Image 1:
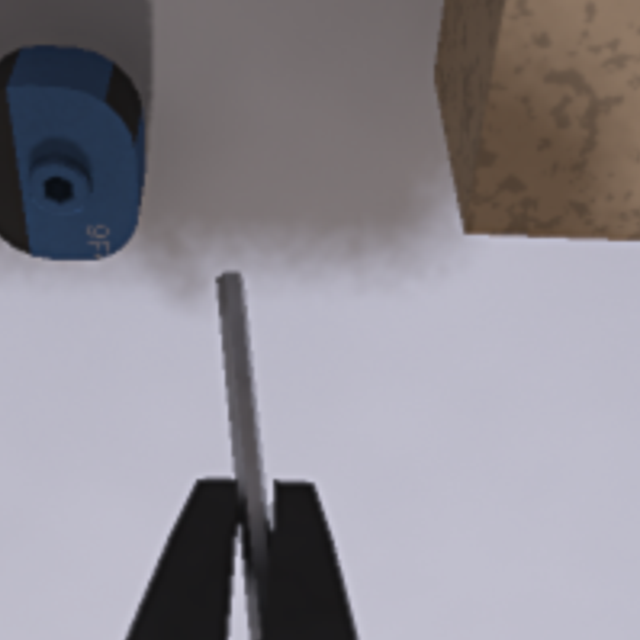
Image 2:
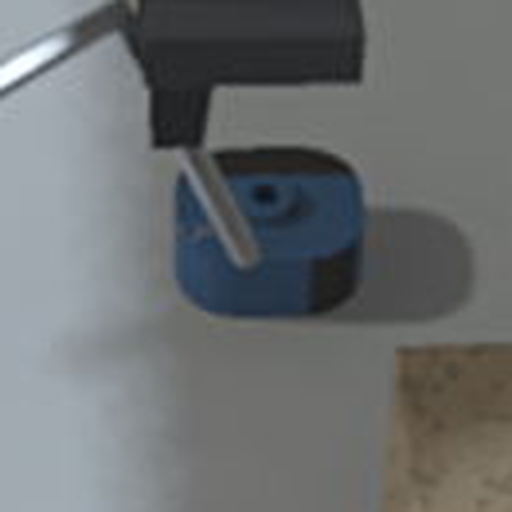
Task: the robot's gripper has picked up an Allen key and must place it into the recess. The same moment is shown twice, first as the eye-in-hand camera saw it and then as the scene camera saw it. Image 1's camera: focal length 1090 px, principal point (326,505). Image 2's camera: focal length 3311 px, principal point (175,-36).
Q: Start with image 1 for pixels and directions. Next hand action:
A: Tilt the Allen key's back end 10° to the left and 17° toward the viewer, pivoting on its tip. Twist it 21° clockwise, as seen from its back end. Shift the Allen key 20.8 mm to the left. Then guide it straight in.
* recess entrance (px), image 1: (58,189)
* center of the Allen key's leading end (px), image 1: (229,277)
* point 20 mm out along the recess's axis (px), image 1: (31,293)
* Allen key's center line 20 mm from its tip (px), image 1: (245,433)
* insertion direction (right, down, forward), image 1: [-0.02, -0.74, 0.68]
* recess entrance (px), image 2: (267,194)
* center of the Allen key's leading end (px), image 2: (248,257)
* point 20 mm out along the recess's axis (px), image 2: (270,71)
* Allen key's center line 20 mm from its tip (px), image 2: (192,153)
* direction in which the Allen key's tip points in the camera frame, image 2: [0.32, 0.62, 0.72]
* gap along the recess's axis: 10.8 mm
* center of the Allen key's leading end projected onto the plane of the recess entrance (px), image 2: (246,322)
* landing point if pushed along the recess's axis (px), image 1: (233,224)

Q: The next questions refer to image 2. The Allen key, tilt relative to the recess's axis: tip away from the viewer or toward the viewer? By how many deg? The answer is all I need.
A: 9° away

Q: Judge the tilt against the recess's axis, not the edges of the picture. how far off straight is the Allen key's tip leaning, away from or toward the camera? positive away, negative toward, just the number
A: +9°
